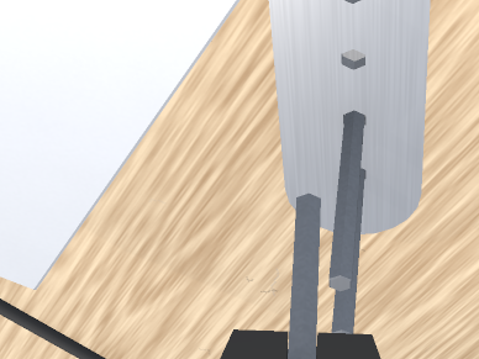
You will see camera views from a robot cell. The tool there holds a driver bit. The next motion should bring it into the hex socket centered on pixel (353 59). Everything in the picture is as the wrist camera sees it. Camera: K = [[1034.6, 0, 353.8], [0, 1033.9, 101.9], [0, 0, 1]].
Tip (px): (308, 201)
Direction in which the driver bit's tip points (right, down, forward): [0.00, -0.68, 0.74]
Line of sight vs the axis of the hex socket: 40°
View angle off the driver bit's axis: 48°
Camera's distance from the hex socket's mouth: 17.5 cm

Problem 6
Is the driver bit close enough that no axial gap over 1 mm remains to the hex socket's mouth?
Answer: No
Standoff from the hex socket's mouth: 35.1 mm
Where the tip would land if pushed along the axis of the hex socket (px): (328, 44)
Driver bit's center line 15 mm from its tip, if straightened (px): (298, 286)
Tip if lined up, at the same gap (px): (338, 217)

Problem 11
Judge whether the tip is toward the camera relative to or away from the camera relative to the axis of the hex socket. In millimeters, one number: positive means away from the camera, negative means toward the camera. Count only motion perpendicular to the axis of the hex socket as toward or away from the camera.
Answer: -2.7

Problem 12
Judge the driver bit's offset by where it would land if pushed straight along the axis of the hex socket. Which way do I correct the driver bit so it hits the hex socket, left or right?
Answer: right

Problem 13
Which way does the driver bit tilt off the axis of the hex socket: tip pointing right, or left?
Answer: Left

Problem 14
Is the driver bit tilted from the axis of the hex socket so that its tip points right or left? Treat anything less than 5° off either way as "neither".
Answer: neither
